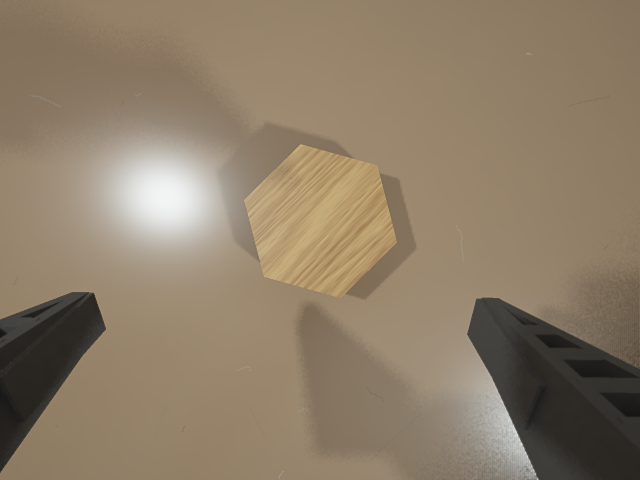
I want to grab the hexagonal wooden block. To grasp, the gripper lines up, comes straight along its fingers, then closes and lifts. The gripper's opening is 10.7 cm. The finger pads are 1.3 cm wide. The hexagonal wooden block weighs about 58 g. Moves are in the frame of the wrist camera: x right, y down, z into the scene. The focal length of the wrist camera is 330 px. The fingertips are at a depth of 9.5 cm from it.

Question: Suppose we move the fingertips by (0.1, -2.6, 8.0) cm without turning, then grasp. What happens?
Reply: It's held firmly, and lifts cleanly.
